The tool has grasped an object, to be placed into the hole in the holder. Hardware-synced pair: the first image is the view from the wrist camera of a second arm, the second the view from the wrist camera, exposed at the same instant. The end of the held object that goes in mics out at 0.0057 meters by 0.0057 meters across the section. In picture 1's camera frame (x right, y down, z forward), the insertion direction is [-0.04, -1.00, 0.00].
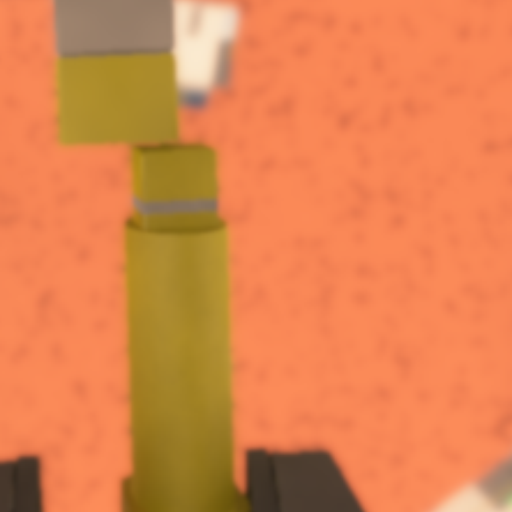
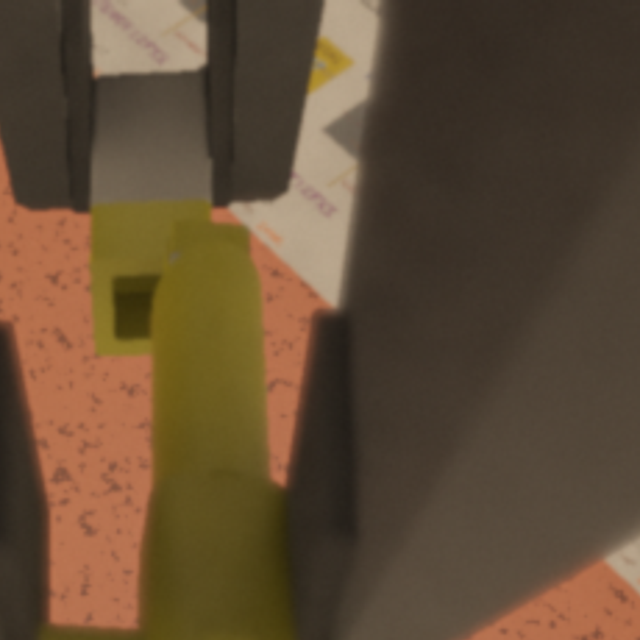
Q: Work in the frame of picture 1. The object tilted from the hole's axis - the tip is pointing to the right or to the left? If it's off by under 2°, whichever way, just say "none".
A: none
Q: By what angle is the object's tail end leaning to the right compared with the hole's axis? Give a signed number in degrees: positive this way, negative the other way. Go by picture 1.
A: -1
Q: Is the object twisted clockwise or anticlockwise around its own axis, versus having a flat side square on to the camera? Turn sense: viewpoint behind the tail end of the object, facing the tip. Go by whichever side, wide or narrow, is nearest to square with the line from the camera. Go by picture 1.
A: Clockwise
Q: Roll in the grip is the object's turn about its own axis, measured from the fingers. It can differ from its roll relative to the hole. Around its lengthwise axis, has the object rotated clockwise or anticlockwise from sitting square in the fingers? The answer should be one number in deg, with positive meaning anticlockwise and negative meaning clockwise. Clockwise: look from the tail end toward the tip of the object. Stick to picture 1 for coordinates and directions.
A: -8
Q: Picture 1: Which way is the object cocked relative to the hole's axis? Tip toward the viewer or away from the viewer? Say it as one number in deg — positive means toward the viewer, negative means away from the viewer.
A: 4
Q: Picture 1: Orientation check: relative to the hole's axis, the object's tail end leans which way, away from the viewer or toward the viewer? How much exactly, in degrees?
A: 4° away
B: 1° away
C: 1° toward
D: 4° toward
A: A
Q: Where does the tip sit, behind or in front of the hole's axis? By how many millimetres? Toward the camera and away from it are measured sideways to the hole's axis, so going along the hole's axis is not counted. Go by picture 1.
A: In front, 5 mm
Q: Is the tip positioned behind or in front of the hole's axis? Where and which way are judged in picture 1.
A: In front
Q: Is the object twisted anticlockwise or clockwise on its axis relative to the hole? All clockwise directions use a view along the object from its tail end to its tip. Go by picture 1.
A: Clockwise
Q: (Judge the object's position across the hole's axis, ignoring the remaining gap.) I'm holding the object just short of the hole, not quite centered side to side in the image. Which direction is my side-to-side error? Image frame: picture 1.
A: Rightward.
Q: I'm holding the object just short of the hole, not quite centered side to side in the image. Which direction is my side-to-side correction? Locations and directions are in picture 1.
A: Leftward.
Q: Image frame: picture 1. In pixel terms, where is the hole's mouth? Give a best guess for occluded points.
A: (119, 142)
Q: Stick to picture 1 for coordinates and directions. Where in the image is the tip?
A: (172, 146)
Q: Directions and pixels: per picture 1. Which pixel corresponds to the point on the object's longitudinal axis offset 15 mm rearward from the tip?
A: (178, 346)
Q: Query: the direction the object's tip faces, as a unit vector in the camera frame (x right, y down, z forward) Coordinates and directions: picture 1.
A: [-0.04, -1.00, -0.06]
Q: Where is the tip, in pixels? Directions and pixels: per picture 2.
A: (205, 251)
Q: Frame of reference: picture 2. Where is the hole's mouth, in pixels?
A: (152, 307)
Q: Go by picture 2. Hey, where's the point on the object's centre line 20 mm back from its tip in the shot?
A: (210, 458)
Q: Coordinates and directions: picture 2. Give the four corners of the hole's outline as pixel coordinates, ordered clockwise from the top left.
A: (110, 275), (192, 272), (192, 338), (113, 340)
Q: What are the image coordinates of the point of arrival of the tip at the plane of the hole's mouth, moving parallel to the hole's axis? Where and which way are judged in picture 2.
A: (205, 248)
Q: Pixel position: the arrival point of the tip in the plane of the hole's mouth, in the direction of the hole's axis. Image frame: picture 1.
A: (172, 142)
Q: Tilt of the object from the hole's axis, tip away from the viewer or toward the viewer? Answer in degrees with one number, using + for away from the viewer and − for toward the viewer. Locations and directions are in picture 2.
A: -4
